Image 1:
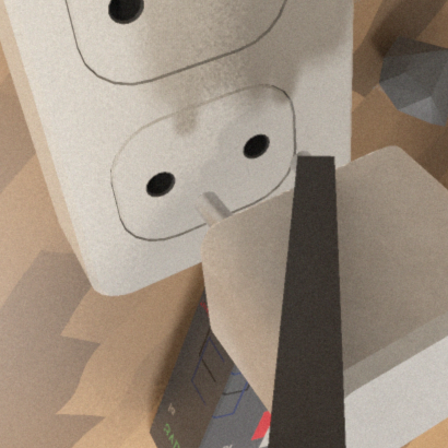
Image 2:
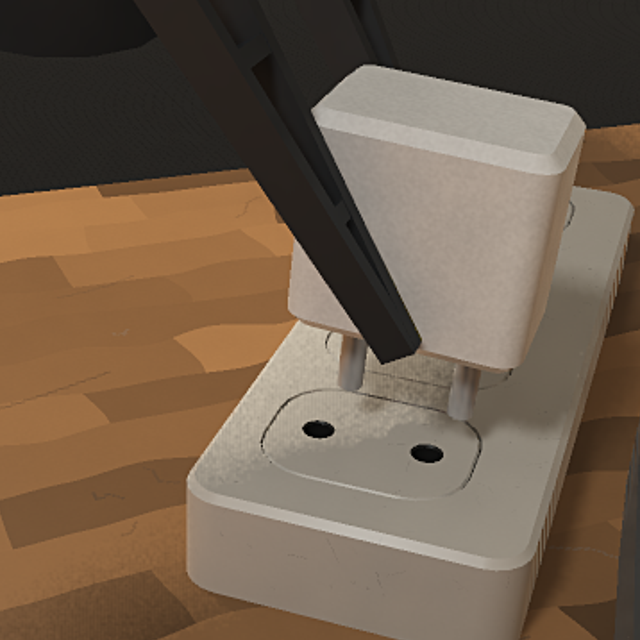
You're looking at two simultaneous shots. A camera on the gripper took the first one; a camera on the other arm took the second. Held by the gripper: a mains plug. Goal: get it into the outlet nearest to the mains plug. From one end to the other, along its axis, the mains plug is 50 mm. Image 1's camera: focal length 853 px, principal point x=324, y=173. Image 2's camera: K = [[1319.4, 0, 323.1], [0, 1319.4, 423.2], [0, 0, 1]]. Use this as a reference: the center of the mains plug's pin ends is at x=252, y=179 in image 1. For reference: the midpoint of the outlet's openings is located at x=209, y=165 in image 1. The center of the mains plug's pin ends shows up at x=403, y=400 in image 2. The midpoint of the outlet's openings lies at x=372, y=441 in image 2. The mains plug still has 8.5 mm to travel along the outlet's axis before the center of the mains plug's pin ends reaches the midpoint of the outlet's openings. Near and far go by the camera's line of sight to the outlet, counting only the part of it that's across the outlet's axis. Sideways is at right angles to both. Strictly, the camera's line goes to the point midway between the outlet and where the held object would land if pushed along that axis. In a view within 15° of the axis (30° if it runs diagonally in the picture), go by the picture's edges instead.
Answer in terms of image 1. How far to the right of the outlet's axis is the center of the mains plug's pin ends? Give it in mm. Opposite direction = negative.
5
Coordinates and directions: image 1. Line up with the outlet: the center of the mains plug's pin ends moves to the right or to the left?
left
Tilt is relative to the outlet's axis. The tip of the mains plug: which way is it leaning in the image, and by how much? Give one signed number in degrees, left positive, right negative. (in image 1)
2°
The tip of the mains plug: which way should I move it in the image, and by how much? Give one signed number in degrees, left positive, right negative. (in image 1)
-2°
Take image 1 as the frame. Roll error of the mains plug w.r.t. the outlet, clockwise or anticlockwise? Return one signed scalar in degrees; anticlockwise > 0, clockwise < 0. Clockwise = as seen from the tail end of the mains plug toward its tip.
-1
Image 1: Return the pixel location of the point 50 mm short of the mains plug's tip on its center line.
x=435, y=384
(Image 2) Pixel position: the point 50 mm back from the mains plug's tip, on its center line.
x=451, y=109
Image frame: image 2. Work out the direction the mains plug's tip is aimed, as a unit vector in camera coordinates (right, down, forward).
[-0.10, 0.83, 0.55]
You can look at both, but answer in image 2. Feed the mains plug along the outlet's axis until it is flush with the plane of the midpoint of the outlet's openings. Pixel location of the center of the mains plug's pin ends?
x=399, y=443
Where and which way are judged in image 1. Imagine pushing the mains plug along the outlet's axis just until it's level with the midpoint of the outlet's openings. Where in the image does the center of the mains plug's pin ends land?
x=230, y=151
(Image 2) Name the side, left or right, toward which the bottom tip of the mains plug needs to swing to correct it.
right
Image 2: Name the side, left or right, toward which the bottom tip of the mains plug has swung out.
left
